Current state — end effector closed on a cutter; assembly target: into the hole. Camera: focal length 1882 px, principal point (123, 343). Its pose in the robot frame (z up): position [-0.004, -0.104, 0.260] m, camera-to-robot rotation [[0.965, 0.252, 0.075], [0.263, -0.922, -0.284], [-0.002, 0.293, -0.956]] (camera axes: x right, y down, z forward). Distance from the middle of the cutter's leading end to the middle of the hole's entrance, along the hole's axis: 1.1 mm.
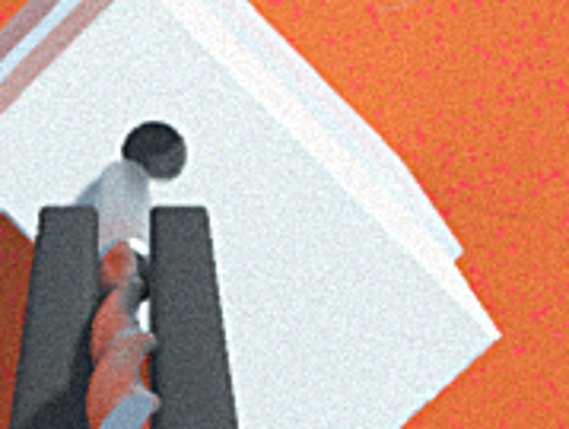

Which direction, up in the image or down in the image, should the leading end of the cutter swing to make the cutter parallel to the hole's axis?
Down
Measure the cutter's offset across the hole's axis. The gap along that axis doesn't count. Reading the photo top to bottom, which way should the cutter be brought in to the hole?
Toward the top
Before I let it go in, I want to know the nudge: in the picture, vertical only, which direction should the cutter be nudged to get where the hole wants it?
Up
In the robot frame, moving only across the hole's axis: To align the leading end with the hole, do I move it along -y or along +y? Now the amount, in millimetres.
+y, 2.8 mm
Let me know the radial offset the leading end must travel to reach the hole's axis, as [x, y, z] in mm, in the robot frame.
[1.8, 2.8, 0.0]
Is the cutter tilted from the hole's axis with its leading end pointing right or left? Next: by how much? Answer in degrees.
0°
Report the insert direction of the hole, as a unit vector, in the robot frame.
[0.00, 0.00, -1.00]
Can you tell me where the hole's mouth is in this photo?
(153, 154)
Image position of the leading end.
(123, 183)
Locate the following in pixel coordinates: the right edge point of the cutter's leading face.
(144, 183)
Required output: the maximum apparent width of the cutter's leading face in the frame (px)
41 px
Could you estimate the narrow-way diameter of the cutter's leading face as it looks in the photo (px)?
39 px
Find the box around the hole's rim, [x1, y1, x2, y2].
[120, 121, 186, 186]
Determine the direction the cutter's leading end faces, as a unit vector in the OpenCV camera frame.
[0.00, -0.33, 0.94]
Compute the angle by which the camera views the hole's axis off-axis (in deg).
11°
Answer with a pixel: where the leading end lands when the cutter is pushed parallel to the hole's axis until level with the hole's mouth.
(123, 180)
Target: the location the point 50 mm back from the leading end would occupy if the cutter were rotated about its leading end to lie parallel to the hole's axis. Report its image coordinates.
(122, 365)
